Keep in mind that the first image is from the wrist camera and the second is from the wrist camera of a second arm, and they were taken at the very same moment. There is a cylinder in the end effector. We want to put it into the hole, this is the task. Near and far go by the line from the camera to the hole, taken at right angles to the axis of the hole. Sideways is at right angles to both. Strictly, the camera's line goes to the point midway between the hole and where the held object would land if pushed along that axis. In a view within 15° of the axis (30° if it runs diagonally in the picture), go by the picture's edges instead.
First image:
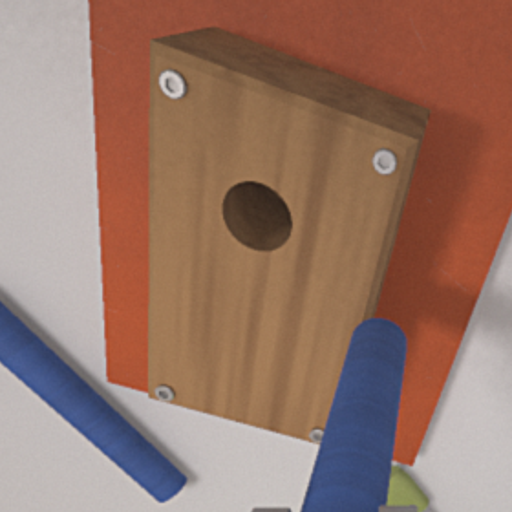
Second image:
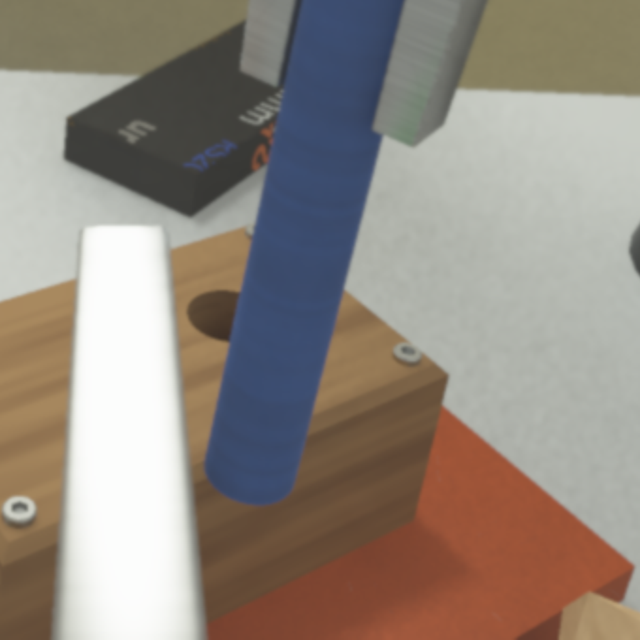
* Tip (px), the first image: x=379, y=343
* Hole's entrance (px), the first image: x=257, y=217
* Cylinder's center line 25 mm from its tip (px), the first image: x=367, y=398
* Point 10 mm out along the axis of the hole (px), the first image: x=242, y=233
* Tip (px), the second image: x=249, y=470
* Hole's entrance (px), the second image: x=229, y=315
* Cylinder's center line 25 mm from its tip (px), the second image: x=280, y=339
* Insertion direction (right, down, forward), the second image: [-0.10, 0.89, 0.45]
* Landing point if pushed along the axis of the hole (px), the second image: x=249, y=473
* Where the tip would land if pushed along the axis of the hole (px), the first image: x=379, y=342
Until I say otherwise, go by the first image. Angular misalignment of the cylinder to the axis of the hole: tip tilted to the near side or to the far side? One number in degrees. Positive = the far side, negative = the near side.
2
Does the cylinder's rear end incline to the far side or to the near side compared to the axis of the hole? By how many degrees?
2° to the near side
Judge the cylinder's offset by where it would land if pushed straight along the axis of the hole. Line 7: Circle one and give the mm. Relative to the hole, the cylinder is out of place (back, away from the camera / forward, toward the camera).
Back, away from the camera, 12.6 mm
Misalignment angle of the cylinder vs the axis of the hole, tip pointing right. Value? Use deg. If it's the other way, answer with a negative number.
-1
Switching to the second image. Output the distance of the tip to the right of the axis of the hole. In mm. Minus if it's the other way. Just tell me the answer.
7.1
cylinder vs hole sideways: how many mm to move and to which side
7.1 mm, left
